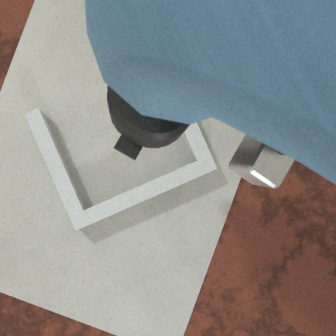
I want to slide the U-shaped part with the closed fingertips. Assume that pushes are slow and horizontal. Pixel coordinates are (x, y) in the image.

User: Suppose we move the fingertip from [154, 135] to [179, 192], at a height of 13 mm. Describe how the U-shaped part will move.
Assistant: It slides, and turns clockwise by about 10° (seen from above).
